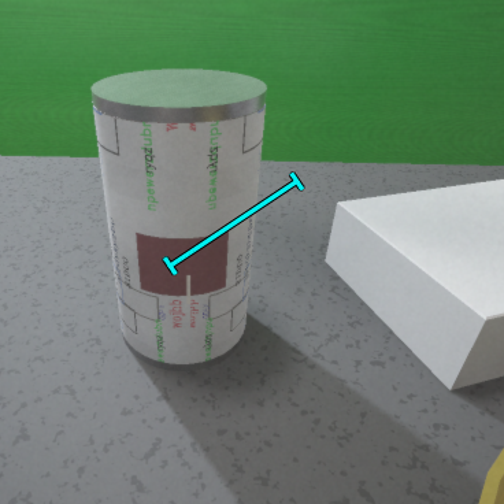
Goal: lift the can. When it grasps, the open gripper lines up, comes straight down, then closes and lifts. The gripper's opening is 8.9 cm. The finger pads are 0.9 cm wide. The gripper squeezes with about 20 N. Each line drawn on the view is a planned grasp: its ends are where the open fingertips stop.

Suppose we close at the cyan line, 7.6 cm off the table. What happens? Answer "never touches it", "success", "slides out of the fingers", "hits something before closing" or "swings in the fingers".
slides out of the fingers
